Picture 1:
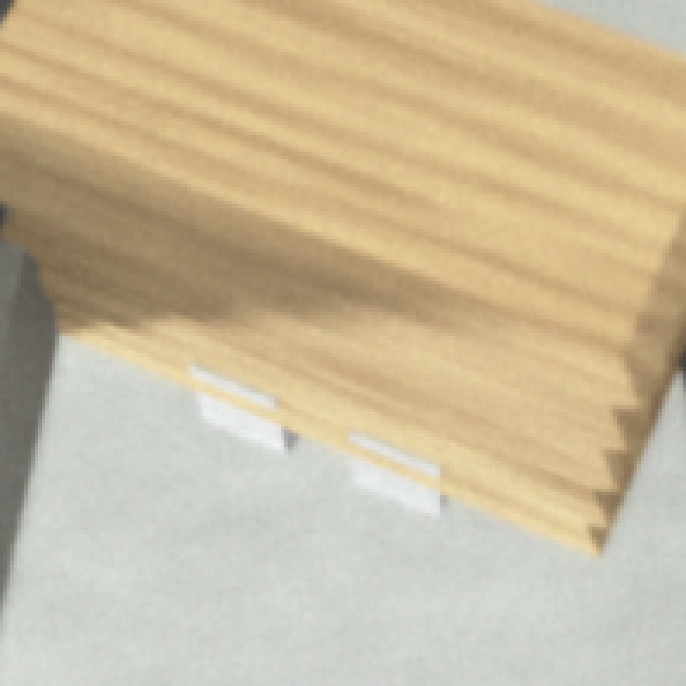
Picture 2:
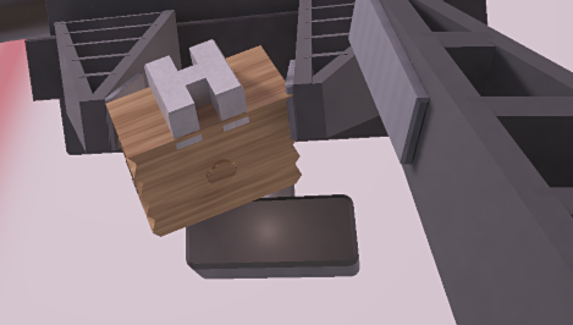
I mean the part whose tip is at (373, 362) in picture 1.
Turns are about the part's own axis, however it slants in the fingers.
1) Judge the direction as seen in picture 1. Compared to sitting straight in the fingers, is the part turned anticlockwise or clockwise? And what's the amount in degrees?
clockwise, 24 degrees
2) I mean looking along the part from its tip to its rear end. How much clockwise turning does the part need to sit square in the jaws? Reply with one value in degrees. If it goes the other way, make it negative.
24
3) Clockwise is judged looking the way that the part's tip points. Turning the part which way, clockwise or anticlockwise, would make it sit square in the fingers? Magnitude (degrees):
anticlockwise, 24 degrees
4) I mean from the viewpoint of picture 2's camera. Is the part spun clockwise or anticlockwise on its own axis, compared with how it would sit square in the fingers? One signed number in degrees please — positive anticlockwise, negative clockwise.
24
